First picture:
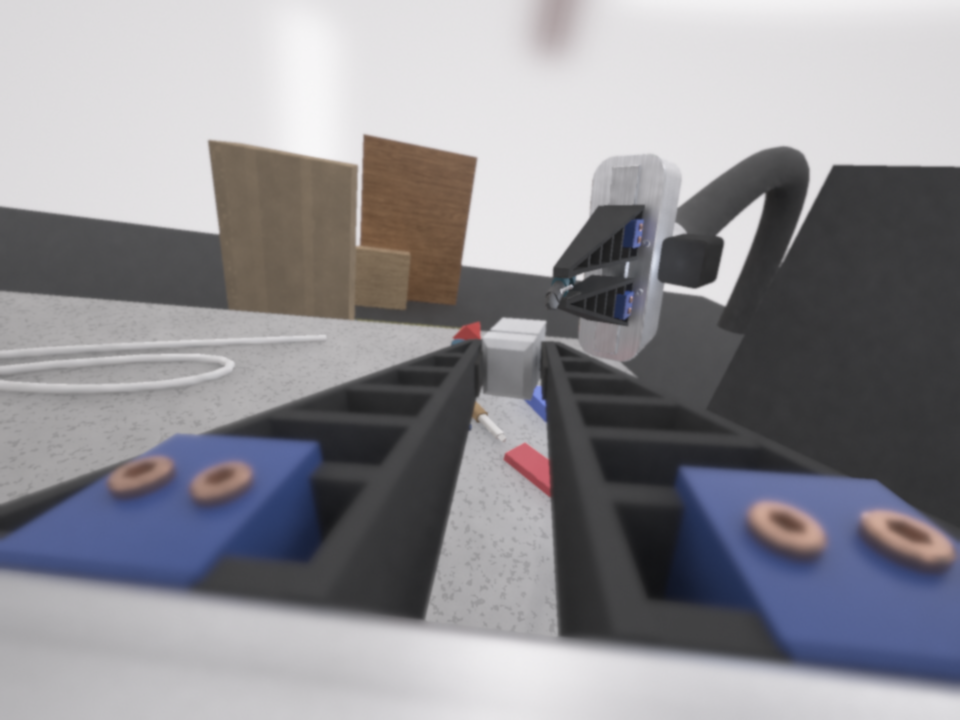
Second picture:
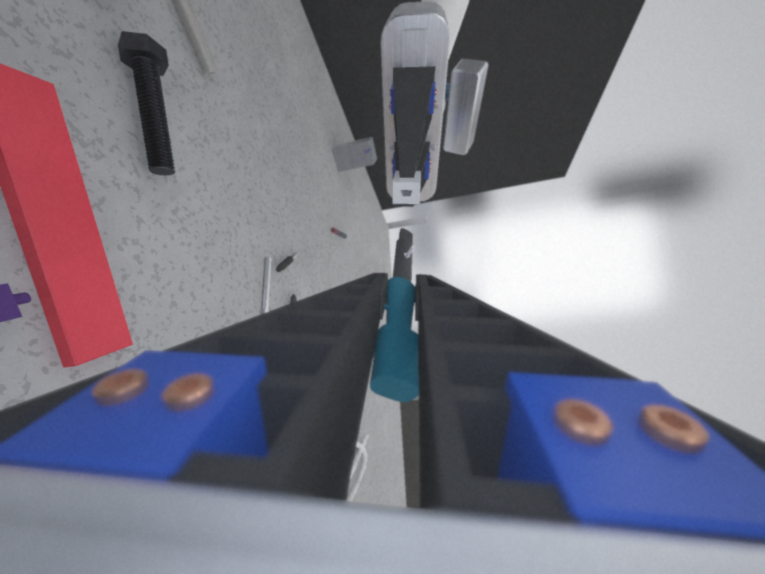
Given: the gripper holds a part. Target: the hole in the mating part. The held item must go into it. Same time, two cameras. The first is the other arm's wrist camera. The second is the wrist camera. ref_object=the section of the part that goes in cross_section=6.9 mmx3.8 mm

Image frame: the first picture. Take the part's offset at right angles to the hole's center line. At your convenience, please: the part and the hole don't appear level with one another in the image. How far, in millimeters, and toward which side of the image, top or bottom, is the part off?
Toward the top, 2 mm

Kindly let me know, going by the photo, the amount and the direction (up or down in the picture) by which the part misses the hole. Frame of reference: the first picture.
Up, 2 mm

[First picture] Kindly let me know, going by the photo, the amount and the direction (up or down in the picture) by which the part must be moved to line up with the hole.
Down, 2 mm

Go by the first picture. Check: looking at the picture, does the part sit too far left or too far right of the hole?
Too far right
